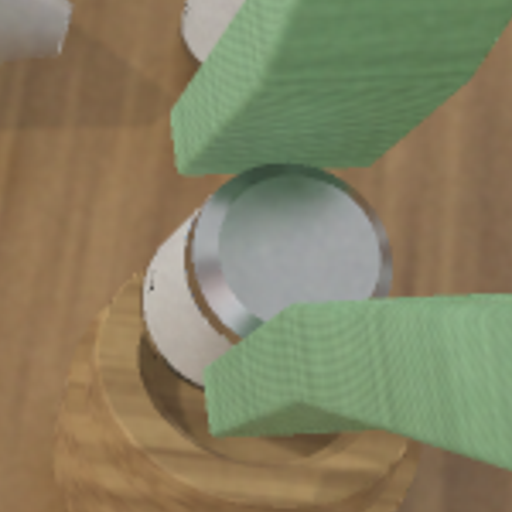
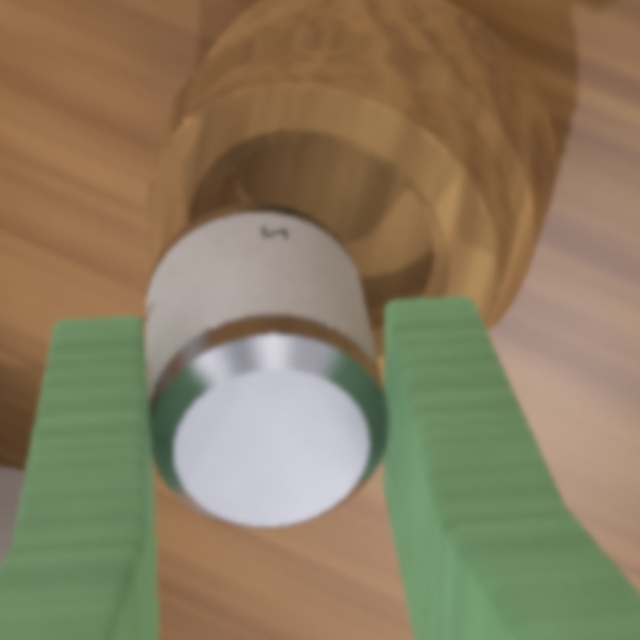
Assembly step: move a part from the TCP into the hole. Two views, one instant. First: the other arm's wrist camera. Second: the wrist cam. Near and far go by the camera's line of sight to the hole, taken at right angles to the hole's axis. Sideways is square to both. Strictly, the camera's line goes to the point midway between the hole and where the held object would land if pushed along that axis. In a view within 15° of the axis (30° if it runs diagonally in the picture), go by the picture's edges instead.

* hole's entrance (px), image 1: [257, 368]
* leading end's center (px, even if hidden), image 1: [225, 312]
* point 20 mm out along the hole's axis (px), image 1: [297, 262]
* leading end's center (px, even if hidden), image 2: [252, 284]
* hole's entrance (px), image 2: [317, 249]
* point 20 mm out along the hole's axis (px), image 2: [253, 369]
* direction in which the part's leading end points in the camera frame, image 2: [-0.08, -0.47, 0.88]
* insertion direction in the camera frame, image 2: [0.30, -0.47, 0.83]
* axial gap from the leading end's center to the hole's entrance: 3.2 mm
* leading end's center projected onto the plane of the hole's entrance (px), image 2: [262, 266]
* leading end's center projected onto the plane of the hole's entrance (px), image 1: [220, 328]
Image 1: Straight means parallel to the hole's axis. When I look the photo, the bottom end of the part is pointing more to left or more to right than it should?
left
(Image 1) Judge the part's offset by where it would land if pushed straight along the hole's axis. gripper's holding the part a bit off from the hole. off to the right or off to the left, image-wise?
to the left
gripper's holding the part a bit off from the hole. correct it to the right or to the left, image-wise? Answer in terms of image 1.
to the right
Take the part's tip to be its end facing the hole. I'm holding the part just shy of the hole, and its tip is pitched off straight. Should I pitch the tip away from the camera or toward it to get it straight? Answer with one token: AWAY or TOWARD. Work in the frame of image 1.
TOWARD
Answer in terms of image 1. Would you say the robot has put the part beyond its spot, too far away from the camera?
Yes
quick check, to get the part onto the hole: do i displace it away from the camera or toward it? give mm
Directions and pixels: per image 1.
toward the camera, 3.6 mm
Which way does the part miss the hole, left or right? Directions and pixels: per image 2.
left
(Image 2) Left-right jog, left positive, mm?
-3.9 mm
